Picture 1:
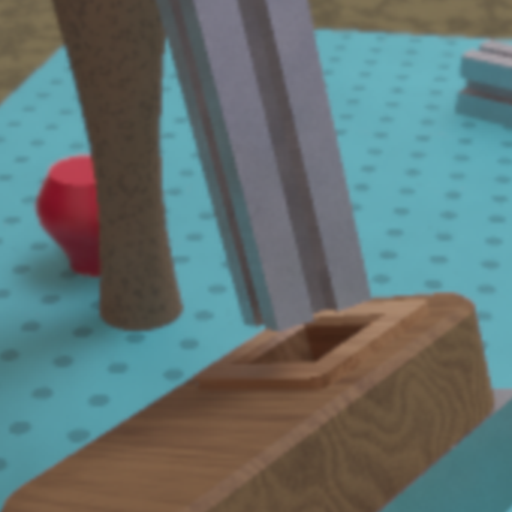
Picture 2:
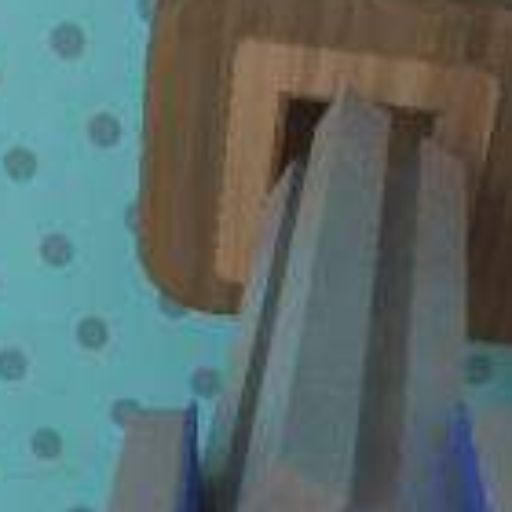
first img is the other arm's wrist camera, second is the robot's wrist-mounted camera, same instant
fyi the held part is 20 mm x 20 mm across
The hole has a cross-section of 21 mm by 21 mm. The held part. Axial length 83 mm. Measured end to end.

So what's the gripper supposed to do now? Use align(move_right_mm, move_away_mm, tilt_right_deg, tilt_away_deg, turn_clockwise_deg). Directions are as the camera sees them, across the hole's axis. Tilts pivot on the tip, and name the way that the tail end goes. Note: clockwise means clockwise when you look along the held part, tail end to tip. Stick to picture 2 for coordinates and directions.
align(-2.0, 2.5, 6, -1, -25)
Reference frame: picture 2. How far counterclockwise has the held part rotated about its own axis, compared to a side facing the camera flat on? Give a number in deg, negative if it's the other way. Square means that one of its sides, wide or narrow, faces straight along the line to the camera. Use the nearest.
-27
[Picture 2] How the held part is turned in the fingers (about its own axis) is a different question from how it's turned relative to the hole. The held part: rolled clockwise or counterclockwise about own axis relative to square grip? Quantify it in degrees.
clockwise, 32°
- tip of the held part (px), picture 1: (306, 312)
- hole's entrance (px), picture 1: (307, 338)
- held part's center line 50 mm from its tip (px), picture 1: (238, 37)
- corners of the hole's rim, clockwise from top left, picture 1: (238, 361), (302, 320), (378, 315), (314, 359)
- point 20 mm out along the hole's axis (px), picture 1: (279, 242)
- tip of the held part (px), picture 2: (366, 181)
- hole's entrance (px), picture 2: (351, 181)
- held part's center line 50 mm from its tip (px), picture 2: (339, 383)
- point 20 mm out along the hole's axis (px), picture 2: (357, 246)
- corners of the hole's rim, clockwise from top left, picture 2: (287, 101), (437, 120), (411, 254), (271, 238)
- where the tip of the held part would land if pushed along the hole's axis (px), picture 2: (364, 163)
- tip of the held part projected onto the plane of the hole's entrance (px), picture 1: (314, 341)
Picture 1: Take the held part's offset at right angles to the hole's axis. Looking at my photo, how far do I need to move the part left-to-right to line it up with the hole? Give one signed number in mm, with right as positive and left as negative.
-1.1 mm
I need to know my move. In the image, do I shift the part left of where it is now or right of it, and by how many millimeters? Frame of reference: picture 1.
Left of it, 1.1 mm
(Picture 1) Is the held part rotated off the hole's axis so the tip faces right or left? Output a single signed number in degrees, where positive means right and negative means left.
-3
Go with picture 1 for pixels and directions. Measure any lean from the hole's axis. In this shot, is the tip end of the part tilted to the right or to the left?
It's tilted to the left.
